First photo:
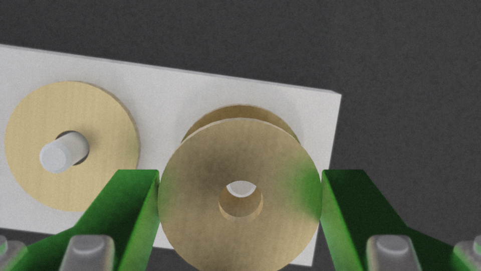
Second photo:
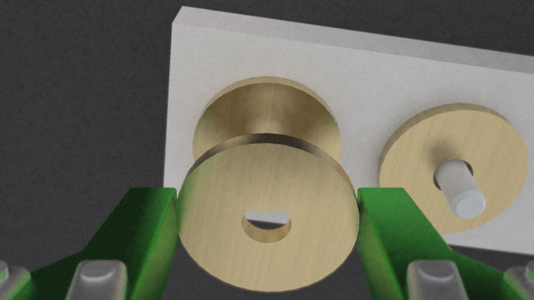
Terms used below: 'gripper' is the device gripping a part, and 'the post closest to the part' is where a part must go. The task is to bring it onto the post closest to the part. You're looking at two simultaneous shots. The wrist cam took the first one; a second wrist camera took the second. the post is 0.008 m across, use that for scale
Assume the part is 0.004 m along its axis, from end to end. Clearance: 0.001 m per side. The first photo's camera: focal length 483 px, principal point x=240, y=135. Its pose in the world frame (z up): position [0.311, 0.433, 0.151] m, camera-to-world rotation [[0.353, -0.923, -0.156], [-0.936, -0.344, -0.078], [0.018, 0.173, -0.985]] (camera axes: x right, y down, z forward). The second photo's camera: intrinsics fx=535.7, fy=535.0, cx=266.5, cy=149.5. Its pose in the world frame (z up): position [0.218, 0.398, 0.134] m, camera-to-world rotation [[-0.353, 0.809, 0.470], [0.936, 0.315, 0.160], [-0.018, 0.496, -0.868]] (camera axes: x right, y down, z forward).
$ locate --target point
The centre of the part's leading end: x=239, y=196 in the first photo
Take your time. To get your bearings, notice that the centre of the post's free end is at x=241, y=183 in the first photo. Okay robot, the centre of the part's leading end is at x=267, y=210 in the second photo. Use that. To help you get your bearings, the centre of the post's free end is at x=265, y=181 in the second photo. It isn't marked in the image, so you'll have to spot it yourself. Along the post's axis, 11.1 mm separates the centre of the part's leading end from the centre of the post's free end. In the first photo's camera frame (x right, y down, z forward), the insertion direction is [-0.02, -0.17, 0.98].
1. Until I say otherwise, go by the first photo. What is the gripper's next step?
Tilt the part's rear end 2 degrees to the left, pivoting on its leading end. Then slide it straight on.
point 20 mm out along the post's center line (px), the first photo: x=243, y=208
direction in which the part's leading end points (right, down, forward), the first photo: [-0.06, -0.17, 0.98]
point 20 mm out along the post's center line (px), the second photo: x=263, y=238
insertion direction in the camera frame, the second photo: [0.02, -0.50, 0.87]
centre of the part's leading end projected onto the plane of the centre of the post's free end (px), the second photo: x=268, y=181
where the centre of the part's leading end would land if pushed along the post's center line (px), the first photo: x=239, y=183
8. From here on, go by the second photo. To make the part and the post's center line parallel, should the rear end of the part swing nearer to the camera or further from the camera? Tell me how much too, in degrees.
0 degrees
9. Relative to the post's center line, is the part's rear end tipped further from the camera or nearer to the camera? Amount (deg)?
0 degrees
